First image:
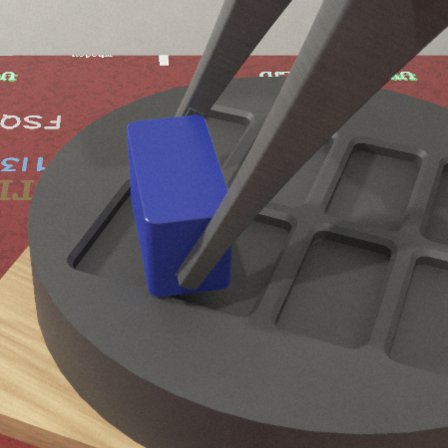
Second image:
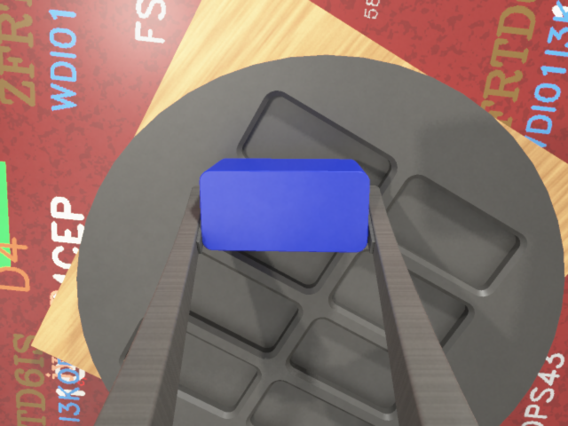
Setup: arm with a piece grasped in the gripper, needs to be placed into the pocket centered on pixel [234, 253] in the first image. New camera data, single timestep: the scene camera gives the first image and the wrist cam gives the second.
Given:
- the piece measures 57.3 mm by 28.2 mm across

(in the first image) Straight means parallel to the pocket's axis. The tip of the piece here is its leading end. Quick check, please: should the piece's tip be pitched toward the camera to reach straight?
Yes

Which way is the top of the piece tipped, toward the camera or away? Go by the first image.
toward

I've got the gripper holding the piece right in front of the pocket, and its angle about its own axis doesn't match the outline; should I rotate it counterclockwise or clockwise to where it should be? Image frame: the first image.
Rotate it 30° clockwise.

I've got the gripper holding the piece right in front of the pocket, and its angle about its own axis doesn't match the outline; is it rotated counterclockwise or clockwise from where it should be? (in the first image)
It's rotated 30° counterclockwise from where it should be.

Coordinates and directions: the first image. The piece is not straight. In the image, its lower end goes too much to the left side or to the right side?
right

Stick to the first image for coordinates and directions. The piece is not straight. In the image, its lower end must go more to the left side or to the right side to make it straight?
left

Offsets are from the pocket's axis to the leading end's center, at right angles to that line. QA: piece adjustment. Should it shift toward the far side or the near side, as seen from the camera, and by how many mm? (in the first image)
Near side, 2.2 mm

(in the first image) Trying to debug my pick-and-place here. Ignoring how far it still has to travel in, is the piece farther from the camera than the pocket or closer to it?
Farther

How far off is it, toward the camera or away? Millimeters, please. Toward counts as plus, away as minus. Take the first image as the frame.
-2.2 mm

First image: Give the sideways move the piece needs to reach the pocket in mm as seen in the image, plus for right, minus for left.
+20.6 mm

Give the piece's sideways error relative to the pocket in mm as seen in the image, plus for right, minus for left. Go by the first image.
-20.6 mm

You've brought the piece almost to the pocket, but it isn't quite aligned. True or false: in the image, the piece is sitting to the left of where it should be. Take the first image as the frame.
True
